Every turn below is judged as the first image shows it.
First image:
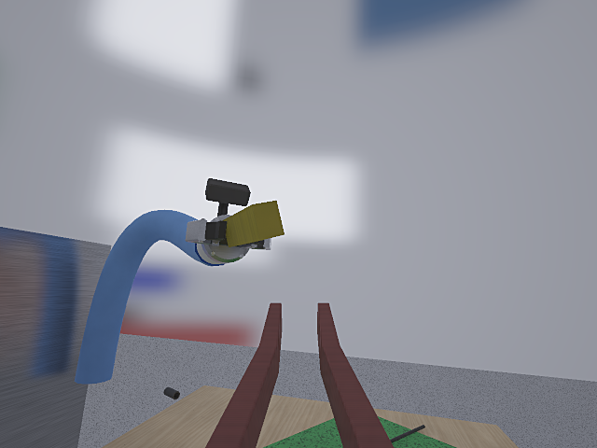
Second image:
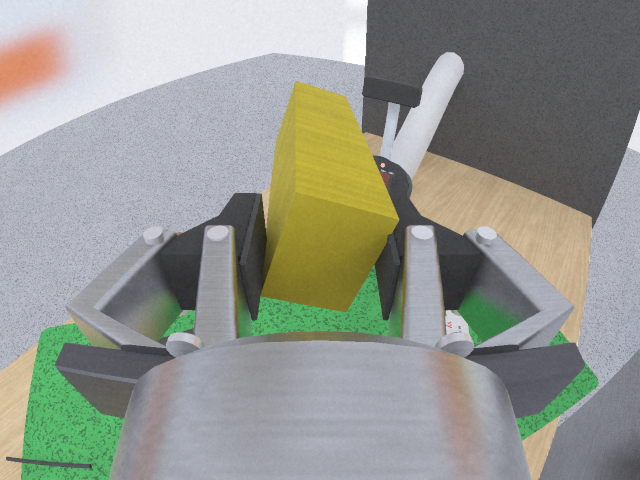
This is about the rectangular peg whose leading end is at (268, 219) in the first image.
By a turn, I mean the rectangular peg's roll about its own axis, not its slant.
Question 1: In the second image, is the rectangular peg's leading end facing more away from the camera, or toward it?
Away
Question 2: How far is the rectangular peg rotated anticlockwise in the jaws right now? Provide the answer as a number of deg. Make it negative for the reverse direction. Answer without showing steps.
19.0
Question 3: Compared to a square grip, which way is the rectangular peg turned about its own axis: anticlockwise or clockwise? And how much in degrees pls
Anticlockwise, 19.0 deg
